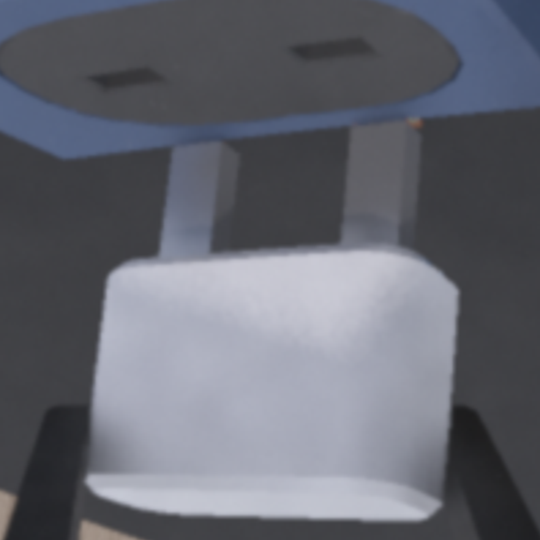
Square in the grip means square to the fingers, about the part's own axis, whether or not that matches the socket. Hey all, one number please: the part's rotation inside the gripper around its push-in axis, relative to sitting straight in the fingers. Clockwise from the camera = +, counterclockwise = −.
-31°
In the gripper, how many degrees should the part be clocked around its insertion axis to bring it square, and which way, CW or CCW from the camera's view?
31° CW
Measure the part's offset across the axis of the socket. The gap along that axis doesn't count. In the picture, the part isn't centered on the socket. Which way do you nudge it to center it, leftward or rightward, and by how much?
Leftward, 7 mm
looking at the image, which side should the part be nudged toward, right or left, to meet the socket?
left
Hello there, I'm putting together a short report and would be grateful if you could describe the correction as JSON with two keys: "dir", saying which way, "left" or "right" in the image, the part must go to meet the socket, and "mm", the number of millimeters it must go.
{"dir": "left", "mm": 7}
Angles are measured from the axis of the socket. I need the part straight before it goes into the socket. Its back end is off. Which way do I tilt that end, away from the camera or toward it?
Away from the camera.
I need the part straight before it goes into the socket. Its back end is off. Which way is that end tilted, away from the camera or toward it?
Toward the camera.
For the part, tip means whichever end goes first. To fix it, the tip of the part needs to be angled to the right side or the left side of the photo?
It needs to be angled to the left side.
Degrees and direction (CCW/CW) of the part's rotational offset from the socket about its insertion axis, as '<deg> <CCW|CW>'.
3 CCW
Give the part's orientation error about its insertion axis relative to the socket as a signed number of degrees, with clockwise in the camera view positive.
-3°
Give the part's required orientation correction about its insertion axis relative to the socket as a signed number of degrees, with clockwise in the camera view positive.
3°
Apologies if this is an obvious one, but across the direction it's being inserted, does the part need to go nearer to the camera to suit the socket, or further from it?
nearer
